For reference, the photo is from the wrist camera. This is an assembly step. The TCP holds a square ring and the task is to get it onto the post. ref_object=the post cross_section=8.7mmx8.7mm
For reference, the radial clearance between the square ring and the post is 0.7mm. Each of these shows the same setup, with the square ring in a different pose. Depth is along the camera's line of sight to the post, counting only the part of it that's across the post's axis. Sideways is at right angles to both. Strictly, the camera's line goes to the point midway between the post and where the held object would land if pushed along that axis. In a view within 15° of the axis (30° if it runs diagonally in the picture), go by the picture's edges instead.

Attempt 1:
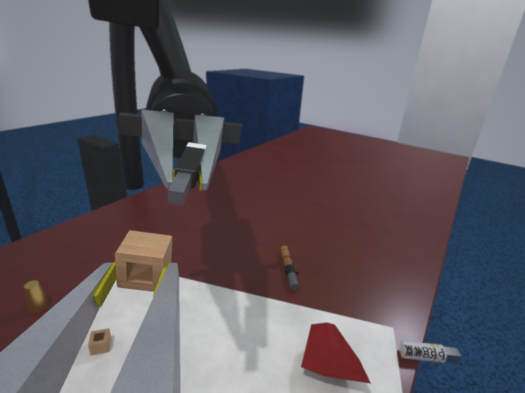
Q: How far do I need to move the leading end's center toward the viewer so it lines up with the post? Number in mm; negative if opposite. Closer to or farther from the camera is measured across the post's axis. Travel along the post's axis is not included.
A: 0.0

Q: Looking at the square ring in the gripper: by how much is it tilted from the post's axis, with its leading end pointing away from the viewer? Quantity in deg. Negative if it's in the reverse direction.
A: 0

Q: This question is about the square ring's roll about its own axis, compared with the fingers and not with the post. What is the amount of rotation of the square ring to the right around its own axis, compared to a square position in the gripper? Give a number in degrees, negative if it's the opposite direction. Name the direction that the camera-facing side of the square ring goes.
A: 9

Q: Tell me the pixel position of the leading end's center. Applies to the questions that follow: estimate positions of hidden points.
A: [150, 249]

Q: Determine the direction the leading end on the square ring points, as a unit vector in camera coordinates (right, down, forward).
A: [0.00, -0.47, 0.88]

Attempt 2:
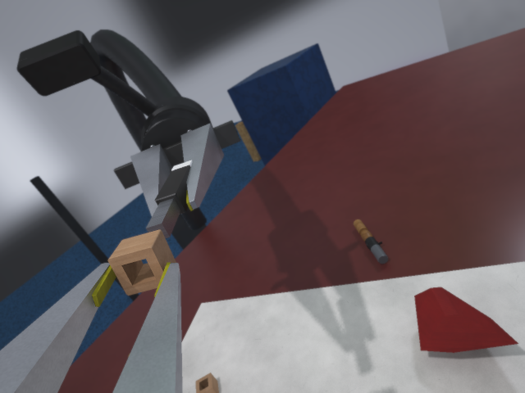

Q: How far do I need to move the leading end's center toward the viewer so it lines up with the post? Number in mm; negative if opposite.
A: -2.8

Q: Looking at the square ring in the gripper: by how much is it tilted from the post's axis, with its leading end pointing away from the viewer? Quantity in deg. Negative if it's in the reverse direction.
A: 6

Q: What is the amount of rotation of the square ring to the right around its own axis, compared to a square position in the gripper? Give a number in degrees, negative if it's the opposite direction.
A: -16

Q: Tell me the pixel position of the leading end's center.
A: [149, 251]

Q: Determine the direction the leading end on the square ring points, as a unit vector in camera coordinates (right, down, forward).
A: [-0.04, -0.37, 0.93]

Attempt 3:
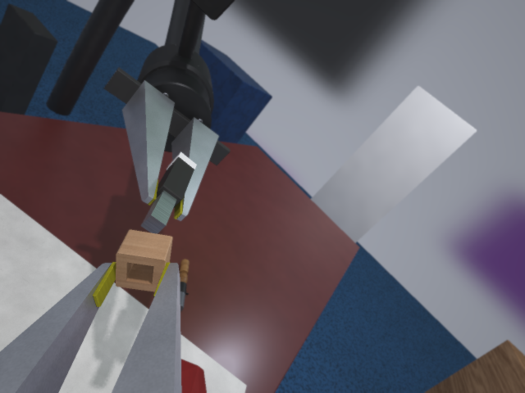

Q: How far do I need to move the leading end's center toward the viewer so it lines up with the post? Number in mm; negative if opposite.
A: -2.1

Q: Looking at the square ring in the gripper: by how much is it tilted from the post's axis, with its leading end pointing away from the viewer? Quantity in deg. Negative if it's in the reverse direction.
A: -1

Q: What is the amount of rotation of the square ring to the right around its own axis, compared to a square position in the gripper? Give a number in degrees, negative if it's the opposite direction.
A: 13

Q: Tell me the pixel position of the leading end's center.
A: [149, 248]

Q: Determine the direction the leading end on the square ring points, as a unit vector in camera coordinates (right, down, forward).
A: [-0.03, -0.51, 0.86]

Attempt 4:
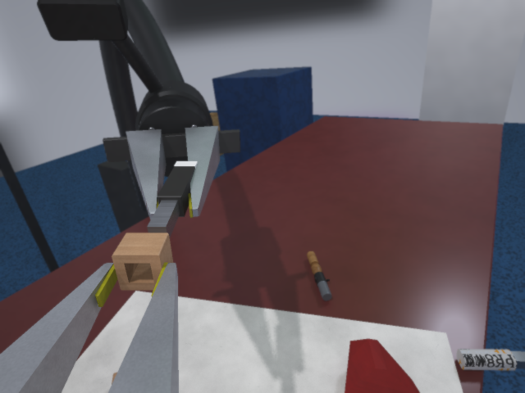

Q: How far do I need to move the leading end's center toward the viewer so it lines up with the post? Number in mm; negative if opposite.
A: 0.0

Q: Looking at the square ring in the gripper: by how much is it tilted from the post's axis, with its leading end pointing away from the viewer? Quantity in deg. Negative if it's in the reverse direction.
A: 0

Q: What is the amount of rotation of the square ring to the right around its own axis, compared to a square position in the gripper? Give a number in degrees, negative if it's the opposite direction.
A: 0

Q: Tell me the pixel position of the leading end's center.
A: [150, 249]

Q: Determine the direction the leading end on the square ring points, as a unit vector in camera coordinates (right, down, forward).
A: [0.00, -0.47, 0.88]

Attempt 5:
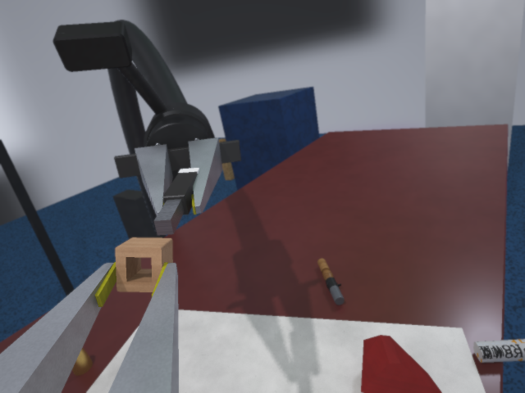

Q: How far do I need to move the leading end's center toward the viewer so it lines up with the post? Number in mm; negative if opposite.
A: -1.5

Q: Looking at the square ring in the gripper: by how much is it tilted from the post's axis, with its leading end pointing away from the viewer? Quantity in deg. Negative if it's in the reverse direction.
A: 15

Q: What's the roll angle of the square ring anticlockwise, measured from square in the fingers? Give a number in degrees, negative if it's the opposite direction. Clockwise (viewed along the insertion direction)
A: 0

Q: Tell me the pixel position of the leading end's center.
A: [152, 258]

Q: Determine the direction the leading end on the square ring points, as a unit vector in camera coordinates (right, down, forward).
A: [0.03, -0.11, 0.99]

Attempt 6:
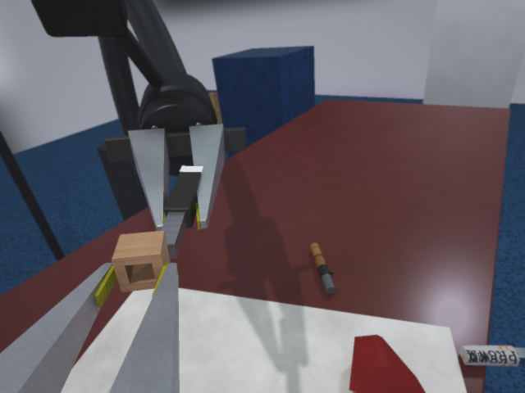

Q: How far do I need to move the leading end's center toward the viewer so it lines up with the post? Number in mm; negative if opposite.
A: -1.6

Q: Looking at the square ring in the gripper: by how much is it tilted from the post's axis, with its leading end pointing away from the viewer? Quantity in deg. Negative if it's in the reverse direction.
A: 4

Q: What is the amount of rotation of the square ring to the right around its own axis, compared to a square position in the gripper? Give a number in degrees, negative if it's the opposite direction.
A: 0

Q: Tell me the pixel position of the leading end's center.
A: [146, 248]

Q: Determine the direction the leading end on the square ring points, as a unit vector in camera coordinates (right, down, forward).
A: [-0.15, -0.52, 0.84]

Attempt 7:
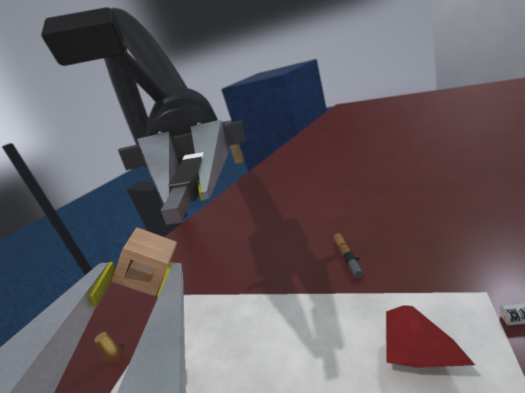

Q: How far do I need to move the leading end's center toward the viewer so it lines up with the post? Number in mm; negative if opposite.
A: 2.3

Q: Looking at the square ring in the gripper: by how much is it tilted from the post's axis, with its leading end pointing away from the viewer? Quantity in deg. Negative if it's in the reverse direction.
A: 1

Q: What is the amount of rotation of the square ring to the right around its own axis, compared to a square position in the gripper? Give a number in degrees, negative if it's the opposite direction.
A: 25

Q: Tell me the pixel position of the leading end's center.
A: [151, 250]

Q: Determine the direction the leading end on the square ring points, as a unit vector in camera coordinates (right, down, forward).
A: [0.00, -0.45, 0.90]

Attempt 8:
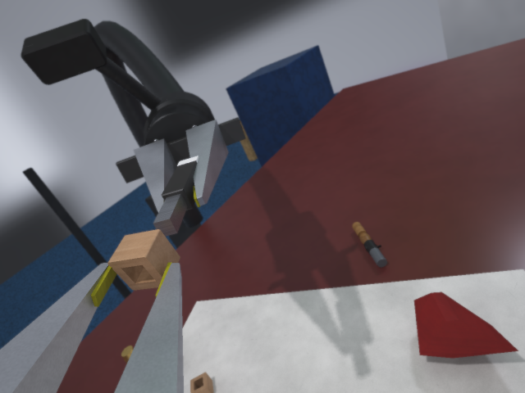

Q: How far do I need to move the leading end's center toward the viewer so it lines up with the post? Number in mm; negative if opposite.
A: -0.8

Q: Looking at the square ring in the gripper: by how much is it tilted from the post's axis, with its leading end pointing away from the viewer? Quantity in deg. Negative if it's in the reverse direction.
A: -13

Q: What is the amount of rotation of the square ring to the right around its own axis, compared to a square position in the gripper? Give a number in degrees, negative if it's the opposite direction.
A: -20

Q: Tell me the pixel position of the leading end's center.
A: [153, 246]

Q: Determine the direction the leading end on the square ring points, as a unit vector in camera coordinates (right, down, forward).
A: [0.13, -0.62, 0.77]
